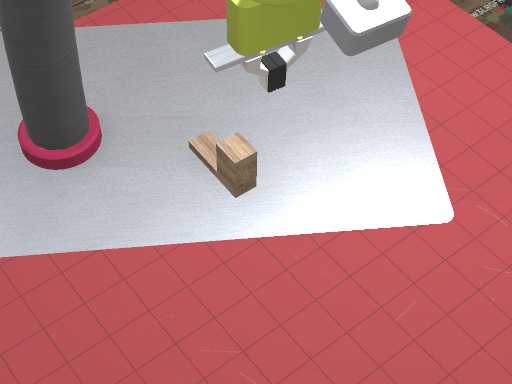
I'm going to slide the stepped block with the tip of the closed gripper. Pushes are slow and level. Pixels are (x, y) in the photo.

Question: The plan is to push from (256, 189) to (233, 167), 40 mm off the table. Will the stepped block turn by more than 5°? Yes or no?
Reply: Yes

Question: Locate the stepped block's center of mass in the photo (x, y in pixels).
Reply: (230, 162)
